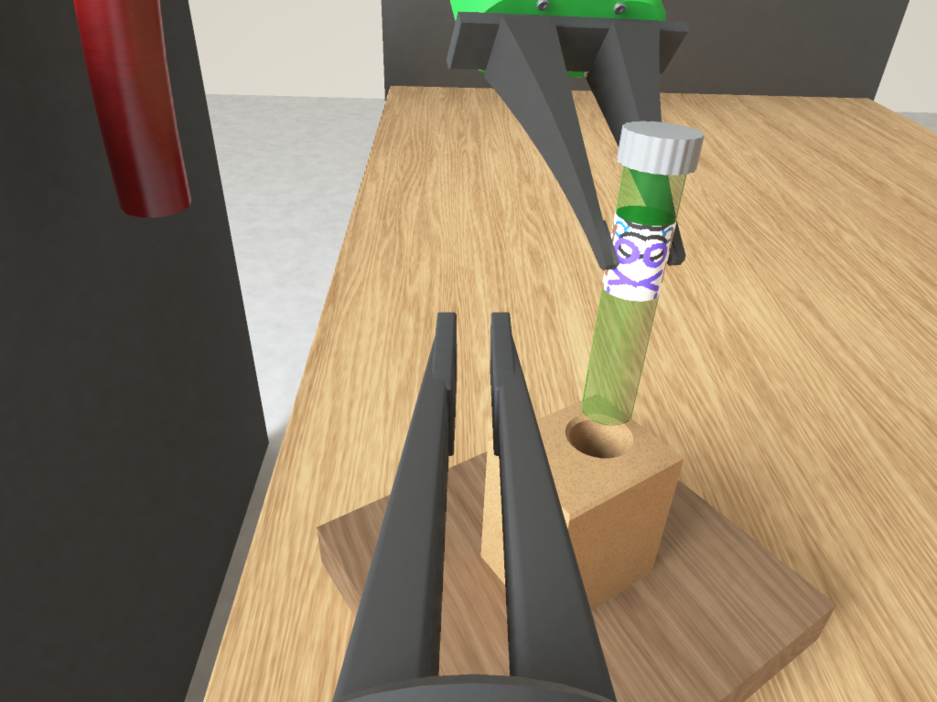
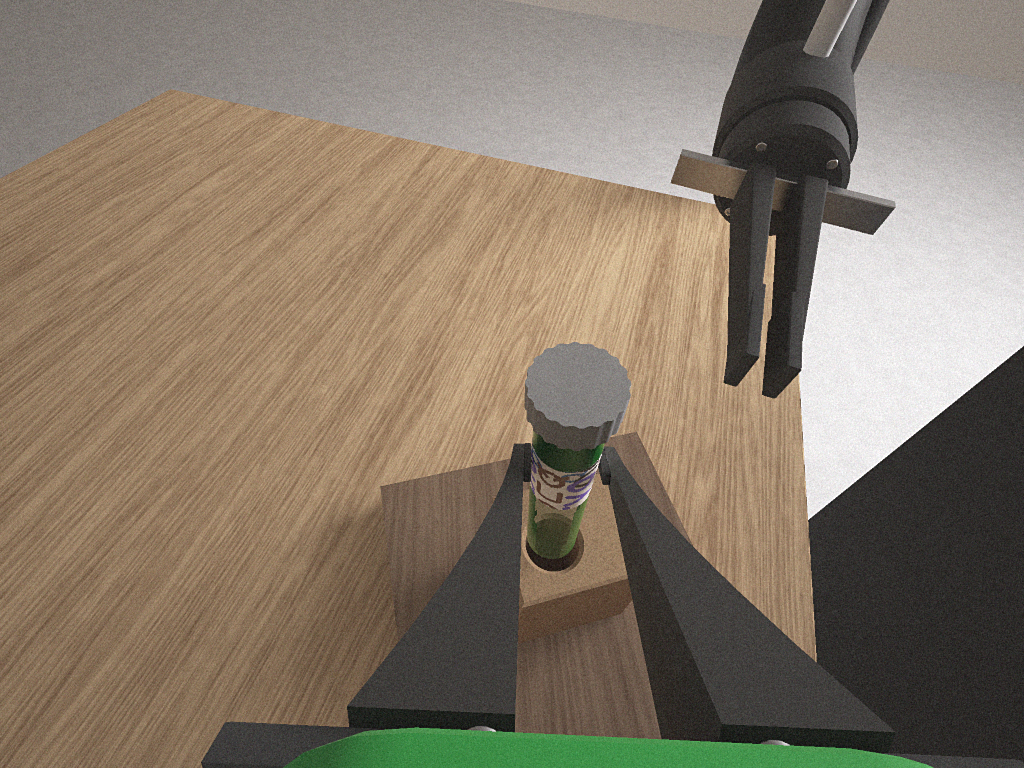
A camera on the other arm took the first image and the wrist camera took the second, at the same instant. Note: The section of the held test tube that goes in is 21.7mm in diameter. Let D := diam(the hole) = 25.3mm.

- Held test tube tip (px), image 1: (606, 411)
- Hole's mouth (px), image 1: (599, 435)
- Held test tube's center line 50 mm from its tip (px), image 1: (627, 306)
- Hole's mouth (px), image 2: (552, 542)
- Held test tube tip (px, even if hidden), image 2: (551, 535)
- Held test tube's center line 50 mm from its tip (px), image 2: (559, 489)
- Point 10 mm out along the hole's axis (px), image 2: (555, 534)
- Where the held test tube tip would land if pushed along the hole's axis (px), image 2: (548, 544)
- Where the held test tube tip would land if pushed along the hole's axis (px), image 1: (602, 432)

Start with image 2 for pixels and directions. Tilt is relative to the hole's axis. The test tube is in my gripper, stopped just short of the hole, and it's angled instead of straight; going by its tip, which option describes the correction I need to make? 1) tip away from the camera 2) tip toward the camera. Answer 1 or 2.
2

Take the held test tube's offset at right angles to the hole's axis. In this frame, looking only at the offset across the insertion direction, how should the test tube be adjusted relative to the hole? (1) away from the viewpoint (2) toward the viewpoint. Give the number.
1

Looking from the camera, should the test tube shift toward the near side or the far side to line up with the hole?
Far side

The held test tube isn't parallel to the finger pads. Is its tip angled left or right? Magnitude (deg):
0°

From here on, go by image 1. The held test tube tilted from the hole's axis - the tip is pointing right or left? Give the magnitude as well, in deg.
Left, 1°

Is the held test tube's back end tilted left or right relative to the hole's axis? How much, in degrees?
Right, 1°
